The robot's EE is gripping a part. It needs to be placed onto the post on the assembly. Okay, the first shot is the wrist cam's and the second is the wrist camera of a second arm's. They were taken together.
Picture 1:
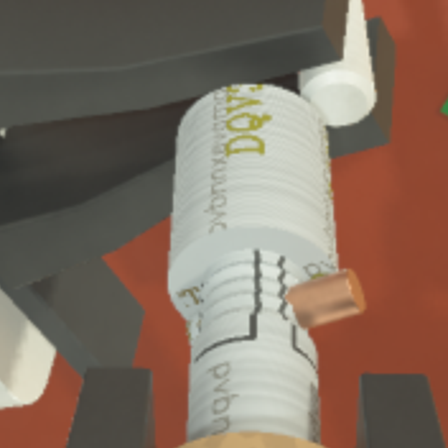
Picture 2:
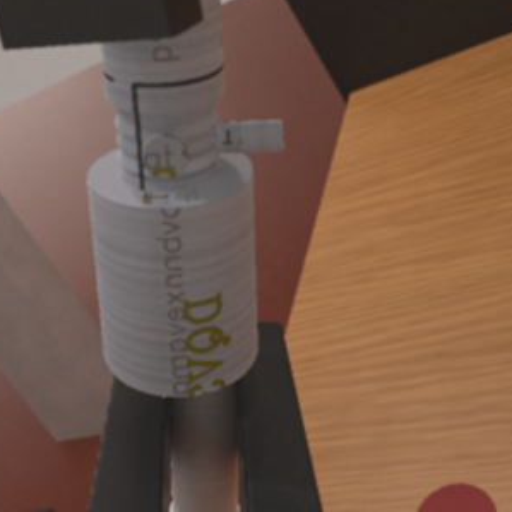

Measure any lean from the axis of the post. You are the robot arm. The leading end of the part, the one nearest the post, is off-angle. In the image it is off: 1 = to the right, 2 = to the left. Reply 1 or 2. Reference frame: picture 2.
1
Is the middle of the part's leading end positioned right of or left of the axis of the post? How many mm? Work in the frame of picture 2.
left, 3.0 mm
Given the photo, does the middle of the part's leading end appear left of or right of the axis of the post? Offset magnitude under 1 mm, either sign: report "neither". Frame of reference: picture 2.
left
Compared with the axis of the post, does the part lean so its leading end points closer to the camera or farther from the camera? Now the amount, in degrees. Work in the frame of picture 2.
0°
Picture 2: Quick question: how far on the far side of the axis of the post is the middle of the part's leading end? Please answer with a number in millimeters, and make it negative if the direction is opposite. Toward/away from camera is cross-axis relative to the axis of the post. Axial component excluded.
-11.4
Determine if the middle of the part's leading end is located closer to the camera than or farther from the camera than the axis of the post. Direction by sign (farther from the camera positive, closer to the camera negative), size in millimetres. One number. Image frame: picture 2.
-11.4
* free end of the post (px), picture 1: x=338, y=104
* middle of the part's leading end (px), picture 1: x=252, y=140
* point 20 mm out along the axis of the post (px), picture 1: x=350, y=217
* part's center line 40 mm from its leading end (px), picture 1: x=253, y=397
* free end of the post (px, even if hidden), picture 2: x=202, y=322
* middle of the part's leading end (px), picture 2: x=180, y=346
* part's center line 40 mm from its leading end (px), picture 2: x=162, y=47
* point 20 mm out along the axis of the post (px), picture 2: x=200, y=195
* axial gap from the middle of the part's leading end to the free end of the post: 4.2 mm
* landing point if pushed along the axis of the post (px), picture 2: x=181, y=374
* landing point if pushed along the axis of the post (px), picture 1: x=251, y=118
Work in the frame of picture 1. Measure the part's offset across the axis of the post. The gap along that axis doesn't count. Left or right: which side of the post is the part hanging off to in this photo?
left
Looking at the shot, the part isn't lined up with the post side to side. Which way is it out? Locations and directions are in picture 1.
Left
